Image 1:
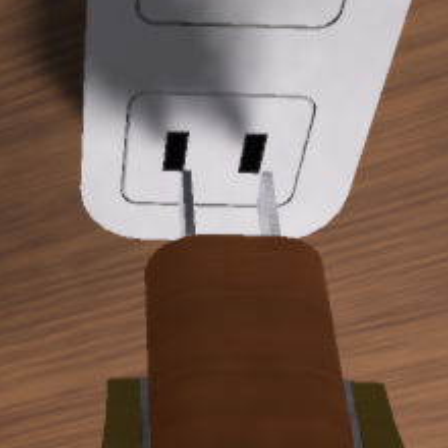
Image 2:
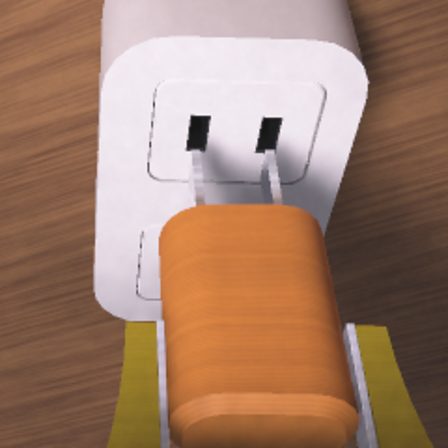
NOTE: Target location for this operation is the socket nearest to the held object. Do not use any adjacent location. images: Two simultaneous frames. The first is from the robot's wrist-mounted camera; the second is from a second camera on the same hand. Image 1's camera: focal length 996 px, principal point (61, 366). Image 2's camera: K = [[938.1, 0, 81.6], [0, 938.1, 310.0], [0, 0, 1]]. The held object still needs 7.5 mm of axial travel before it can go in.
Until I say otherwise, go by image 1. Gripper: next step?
Shift the held object 1 mm to the left. Then guide it straight in.
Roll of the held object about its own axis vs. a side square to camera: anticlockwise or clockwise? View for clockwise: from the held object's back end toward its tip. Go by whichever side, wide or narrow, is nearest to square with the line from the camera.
clockwise
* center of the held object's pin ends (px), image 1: (224, 184)
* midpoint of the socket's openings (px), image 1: (214, 152)
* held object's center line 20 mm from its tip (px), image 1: (233, 277)
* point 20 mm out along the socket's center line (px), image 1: (223, 239)
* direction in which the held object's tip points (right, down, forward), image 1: [0.03, -0.80, 0.59]
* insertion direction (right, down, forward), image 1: [0.03, -0.79, 0.61]
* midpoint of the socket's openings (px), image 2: (233, 134)
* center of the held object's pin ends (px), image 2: (230, 162)
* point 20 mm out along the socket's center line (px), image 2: (242, 214)
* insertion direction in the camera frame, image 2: [0.02, -0.78, 0.63]
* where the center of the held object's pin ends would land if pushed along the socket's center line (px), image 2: (227, 134)
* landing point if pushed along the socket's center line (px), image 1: (220, 153)
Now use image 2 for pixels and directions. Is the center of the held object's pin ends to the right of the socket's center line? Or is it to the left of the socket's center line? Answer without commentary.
left
